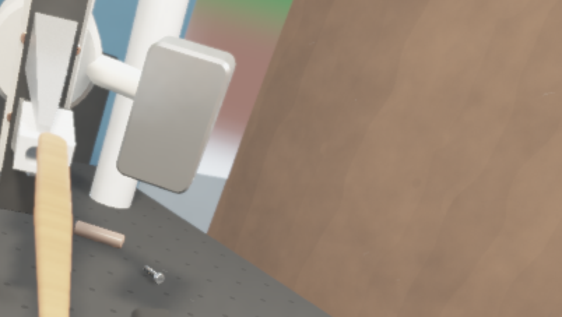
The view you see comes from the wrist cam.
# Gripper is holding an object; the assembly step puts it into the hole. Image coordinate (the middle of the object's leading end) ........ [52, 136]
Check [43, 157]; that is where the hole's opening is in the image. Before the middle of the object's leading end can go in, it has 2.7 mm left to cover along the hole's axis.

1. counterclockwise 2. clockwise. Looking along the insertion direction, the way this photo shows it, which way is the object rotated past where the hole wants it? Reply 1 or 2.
2
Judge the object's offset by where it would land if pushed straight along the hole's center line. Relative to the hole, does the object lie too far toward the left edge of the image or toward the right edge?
It lies too far toward the right edge.
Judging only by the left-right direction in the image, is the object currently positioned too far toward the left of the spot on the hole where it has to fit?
No
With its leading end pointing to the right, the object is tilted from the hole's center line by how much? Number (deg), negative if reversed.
0
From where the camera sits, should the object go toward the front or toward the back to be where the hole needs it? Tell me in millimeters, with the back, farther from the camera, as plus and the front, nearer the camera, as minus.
+8 mm
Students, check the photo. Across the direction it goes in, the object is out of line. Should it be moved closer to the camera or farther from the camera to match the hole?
Farther
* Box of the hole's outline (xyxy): [24, 145, 62, 168]
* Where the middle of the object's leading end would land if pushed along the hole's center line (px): [52, 133]
